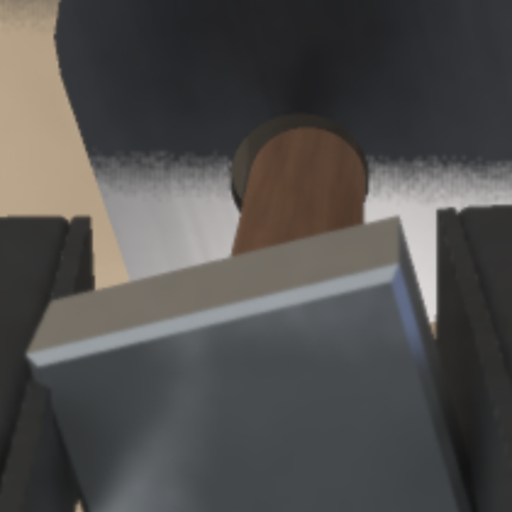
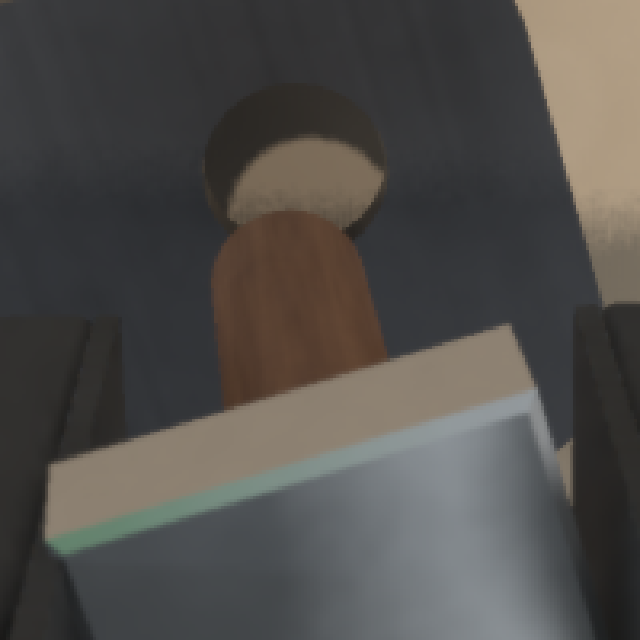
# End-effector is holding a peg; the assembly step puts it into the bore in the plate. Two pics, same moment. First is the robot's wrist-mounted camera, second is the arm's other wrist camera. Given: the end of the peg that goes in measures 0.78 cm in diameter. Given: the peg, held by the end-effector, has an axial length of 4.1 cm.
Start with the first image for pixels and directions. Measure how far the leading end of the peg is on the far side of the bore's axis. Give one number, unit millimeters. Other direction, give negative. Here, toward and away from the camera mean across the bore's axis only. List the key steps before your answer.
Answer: The first image: tip at (307, 183), bore at (299, 180)
The second image: tip at (288, 282), bore at (295, 172)
Let g be the gap along the axis, d the offset away from the first image's camera, and s the offset to the right in the first image
s ≈ 0.6 mm
In the first image it looks 0.2 mm out along the axis: 0.34 g + 0.94 d - 0.01 s = 0.2
In the second image it looks 5.6 mm out along the axis: 0.3 g - 0.95 d + 0.01 s = 5.6
Solving: g = 9.0 mm, d = -3.0 mm
Answer: -3.0

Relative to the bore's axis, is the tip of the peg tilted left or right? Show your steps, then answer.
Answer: Tip at (307, 183)
30 mm back along its center line: (278, 380)
If it were straight, that would be at (313, 382)
The difference has a component of 34.4 px left
At about 19.59 px/mm, that's 34.4 / 19.59 = 1.8 mm
Its tail end leans asin(1.8 / 30) = 3° that way, so its tip points right
Answer: right

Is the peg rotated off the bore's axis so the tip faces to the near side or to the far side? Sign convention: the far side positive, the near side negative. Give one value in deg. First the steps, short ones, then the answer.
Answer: If it were straight, the peg would be seen about 20° from end-on
It's seen about 20° from end-on
Its tail end leans 20 - 20 = 0°
Answer: 0
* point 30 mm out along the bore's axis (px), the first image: (302, 359)
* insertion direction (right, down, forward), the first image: [0.01, -0.30, 0.95]
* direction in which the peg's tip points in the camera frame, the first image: [0.07, -0.30, 0.95]
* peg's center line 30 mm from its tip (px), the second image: (337, 547)
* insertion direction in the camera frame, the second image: [-0.03, -0.30, 0.95]
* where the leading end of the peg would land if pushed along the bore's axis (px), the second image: (287, 225)
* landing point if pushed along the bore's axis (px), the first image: (306, 140)
